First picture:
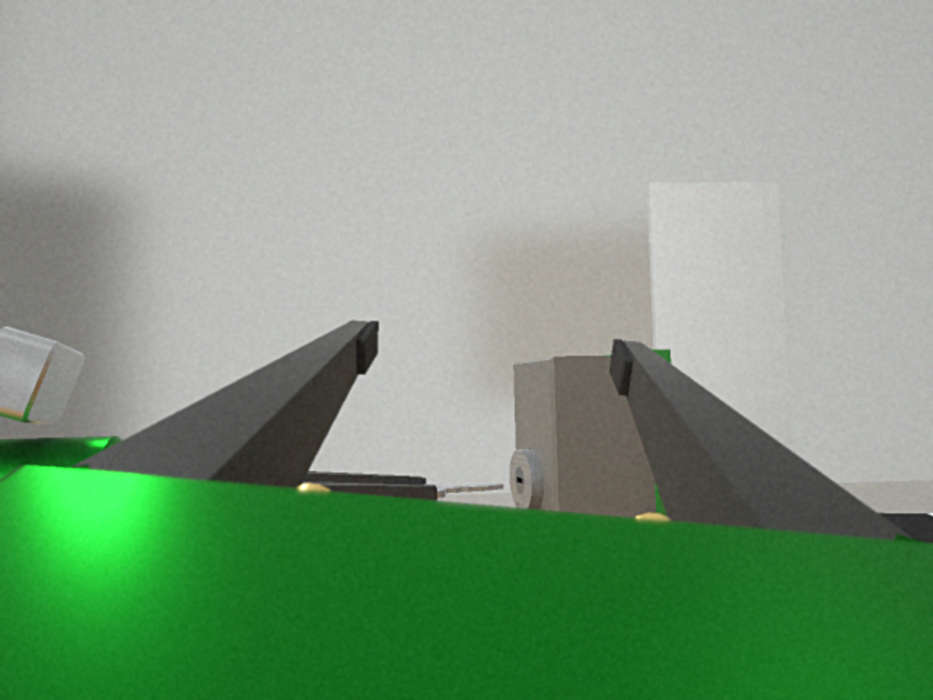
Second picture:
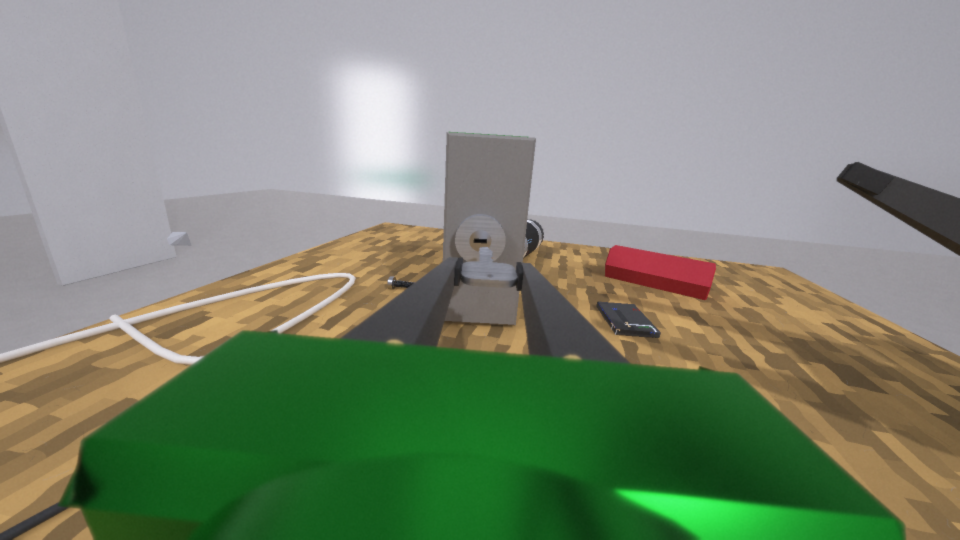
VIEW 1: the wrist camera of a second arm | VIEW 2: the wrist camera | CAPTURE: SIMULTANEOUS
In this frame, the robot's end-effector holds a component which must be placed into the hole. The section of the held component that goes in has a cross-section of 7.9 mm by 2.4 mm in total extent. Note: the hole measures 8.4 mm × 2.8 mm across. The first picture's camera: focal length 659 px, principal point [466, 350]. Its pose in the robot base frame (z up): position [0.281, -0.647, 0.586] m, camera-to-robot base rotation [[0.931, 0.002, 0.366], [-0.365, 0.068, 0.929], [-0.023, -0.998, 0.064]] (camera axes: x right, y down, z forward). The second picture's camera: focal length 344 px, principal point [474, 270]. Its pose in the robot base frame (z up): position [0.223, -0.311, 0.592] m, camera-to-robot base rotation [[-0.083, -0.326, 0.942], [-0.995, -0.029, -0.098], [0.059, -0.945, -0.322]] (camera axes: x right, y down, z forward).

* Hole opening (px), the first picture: [519, 480]
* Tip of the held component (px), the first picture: [503, 486]
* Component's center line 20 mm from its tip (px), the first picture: [465, 488]
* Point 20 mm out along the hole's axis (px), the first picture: [483, 482]
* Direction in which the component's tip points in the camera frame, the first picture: [0.96, 0.00, 0.29]
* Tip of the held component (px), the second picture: [485, 248]
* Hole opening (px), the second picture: [480, 241]
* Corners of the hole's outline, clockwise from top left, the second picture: [473, 238], [487, 239], [486, 243], [473, 242]
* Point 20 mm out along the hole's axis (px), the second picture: [480, 249]
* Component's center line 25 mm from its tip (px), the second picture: [487, 261]
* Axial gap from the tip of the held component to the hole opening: 10 mm
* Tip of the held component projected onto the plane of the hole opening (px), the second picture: [485, 244]
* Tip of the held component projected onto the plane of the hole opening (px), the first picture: [522, 485]

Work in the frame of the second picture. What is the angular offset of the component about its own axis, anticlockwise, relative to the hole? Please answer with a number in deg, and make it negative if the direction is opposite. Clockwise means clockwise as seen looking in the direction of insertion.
0.0

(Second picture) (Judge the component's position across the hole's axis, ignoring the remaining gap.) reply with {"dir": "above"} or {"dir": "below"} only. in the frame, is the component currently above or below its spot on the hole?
{"dir": "below"}

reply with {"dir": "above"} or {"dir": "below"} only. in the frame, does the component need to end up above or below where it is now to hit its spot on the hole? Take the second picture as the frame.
{"dir": "above"}
